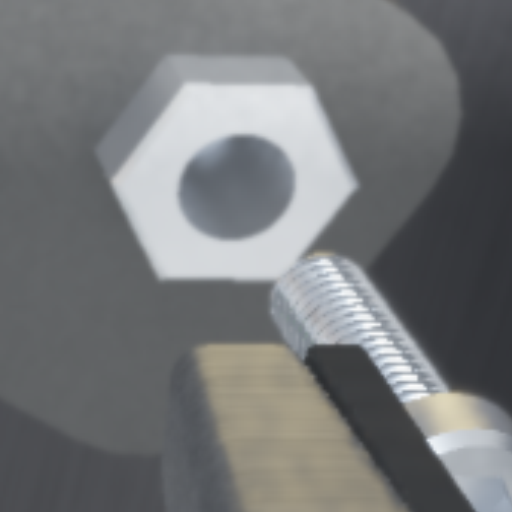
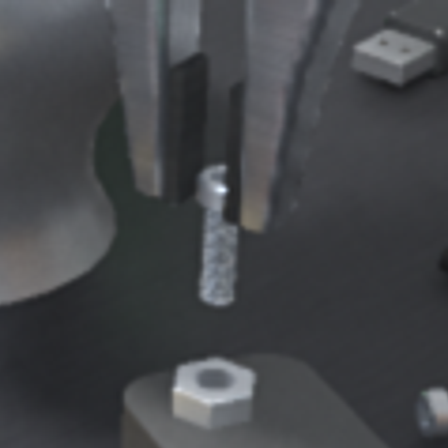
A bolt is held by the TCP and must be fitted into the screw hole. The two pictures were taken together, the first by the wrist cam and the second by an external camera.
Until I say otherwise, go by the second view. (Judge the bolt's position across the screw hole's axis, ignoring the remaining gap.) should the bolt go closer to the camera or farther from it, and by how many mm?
farther from the camera, 0.7 mm

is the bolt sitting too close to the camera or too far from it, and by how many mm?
too close to the camera, 0.7 mm

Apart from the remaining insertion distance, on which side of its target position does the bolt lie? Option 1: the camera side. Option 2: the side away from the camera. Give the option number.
1
